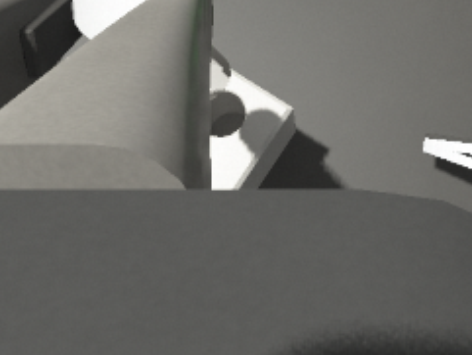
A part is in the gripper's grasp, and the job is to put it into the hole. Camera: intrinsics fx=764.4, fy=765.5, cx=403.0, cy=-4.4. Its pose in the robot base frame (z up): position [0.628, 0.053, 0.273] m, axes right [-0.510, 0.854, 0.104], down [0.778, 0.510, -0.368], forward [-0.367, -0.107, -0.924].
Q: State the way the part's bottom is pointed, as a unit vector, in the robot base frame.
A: [-0.12, 0.05, -0.99]
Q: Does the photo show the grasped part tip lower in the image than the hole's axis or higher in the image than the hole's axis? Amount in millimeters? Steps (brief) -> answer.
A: Bottom at [206, 75], hole at [221, 113]
Gap along the axis ≈ 35.2 mm
Pushed straight in, it lands at [221, 106]
Its miss has a component of 6.8 px toward the top of the picture
Scale that way ≈ 3.2 px/mm
Offset = 6.8 / 3.2 = 2.1 mm
=> 2.1 mm higher
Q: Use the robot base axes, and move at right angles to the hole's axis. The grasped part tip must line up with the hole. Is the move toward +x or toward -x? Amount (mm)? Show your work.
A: Move to the right ≈ 0.2 mm, along [-0.51, 0.86, 0.00]
Move toward the bottom of the picture ≈ 2.1 mm, along [0.86, 0.51, 0.00]
x: 0.2 × -0.51 + 2.1 × 0.86 = 1.7 mm
=> 1.7 mm +x
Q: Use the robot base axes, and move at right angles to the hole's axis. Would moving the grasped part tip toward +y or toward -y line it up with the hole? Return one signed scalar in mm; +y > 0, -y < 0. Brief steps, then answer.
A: Move to the right ≈ 0.2 mm, along [-0.51, 0.86, 0.00]
Move toward the bottom of the picture ≈ 2.1 mm, along [0.86, 0.51, 0.00]
y: 0.2 × 0.86 + 2.1 × 0.51 = 1.2 mm
=> +1.2
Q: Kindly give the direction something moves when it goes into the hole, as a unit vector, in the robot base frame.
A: [0.00, 0.00, -1.00]
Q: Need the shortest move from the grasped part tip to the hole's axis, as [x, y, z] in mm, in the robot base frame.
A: [1.7, 1.2, 0.0]
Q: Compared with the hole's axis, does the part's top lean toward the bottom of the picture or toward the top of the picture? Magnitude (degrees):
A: 4 degrees down
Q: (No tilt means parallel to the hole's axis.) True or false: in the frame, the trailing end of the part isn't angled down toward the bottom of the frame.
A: False
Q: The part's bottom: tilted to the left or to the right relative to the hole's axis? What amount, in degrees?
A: 6 degrees right
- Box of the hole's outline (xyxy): [197, 90, 245, 136]
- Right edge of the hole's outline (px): [245, 113]
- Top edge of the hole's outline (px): [223, 90]
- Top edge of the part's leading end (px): [208, 53]
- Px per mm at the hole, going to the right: 3.3
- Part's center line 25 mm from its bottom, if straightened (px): [192, 46]
